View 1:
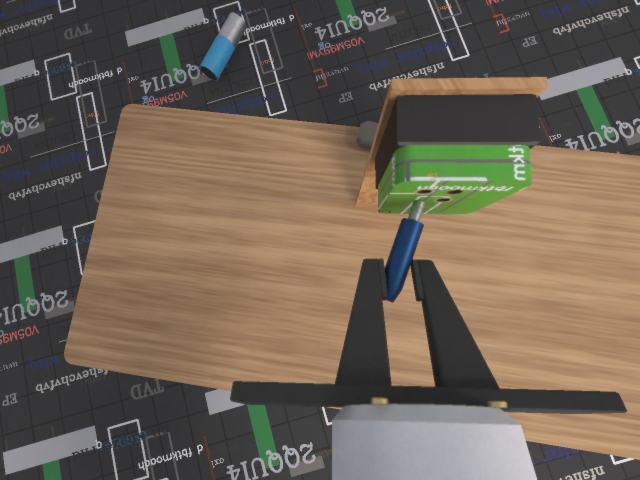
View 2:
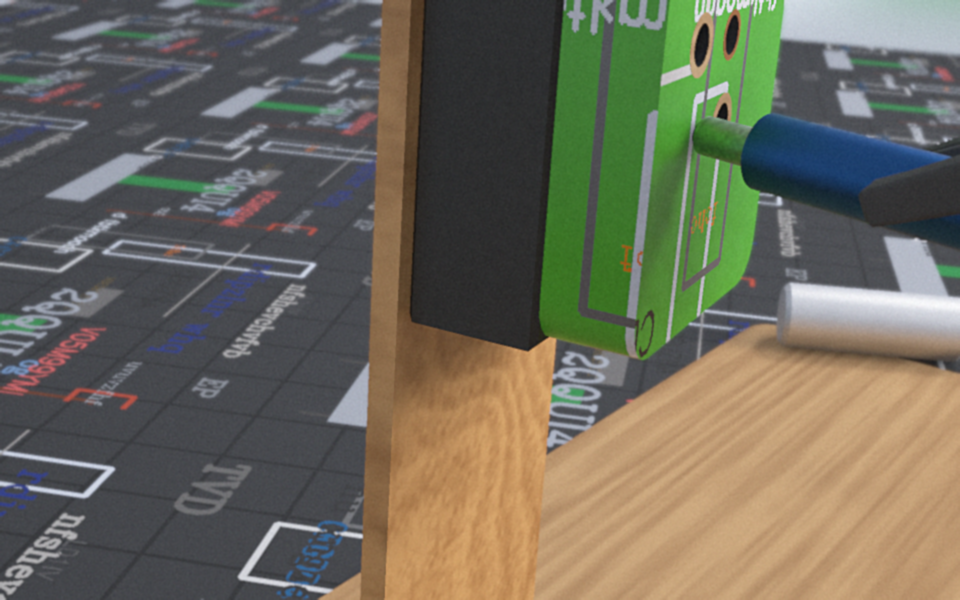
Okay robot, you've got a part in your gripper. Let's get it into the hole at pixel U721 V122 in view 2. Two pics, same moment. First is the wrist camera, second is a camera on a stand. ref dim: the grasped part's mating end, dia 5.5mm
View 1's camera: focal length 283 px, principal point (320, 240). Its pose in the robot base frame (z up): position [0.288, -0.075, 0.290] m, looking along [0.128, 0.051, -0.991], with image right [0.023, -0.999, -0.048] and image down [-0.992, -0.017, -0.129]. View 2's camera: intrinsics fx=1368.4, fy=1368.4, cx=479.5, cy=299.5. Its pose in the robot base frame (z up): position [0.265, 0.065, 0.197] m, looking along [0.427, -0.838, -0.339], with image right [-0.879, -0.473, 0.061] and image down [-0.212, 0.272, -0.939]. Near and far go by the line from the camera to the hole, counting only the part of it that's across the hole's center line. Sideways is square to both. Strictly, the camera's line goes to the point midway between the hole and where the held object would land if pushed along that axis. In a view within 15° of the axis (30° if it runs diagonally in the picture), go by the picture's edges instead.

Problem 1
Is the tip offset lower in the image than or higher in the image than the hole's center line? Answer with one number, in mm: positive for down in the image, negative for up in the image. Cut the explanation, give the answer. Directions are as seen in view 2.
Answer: +2.1
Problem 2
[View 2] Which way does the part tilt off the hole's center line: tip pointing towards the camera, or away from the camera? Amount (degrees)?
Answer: Away, 19°
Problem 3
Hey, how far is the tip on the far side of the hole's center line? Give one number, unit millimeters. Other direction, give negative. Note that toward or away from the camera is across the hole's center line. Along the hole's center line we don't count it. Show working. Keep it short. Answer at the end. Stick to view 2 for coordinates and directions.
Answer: View 2: tip at (700, 134), hole at (721, 122)
View 1: tip at (420, 201), hole at (443, 199)
Let g be the gap along the axis, d the offset away from view 2's camera, and s the offset downward in view 2
s ≈ 2.1 mm
In view 2 it looks -2.4 mm out along the axis: 0.96 g + 0.29 d = -2.4
In view 1 it looks -10.2 mm across the axis (right is positive): 0.83 d - 0.55 s = -10.2
Solving: g = 0.8 mm, d = -10.9 mm
=> -10.9
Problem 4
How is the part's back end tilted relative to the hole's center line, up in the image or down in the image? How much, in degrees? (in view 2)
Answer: Down, 4°
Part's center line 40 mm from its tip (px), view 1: (392, 280)
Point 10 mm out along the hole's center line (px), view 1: (444, 220)
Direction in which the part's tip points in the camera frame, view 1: [0.35, -0.93, 0.10]
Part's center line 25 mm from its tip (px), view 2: (854, 176)
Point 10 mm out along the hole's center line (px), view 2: (787, 133)
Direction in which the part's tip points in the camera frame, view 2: [-0.67, -0.30, 0.68]
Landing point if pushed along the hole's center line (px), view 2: (695, 133)
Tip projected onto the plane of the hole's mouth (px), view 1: (419, 199)
